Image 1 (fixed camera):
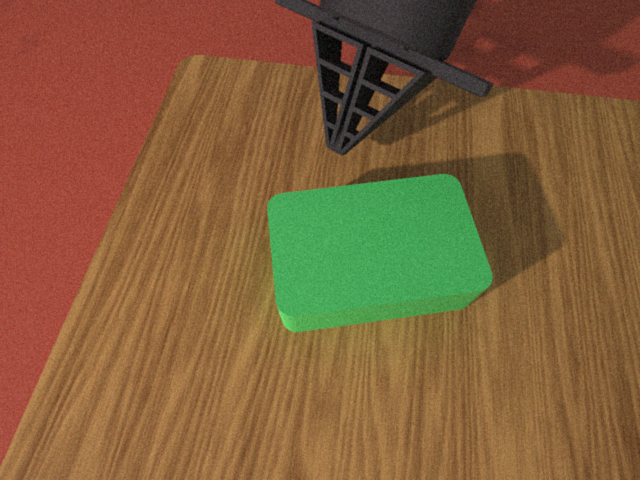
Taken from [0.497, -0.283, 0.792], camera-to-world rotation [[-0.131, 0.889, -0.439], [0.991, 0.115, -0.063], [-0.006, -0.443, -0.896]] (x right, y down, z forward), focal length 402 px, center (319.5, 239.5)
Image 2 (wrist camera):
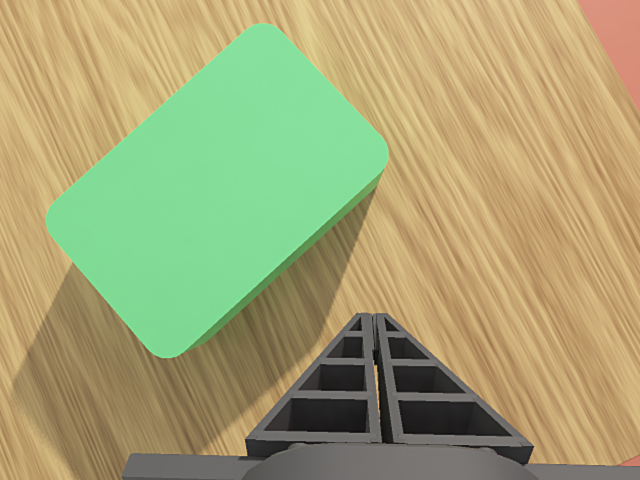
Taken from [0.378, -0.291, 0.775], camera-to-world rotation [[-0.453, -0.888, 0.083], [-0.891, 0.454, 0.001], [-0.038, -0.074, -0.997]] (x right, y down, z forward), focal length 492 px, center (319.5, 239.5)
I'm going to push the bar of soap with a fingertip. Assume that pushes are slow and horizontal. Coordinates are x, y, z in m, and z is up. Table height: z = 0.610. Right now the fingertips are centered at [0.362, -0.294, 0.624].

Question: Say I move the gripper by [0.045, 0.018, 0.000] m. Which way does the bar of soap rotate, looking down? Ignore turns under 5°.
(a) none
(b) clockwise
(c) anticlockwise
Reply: a
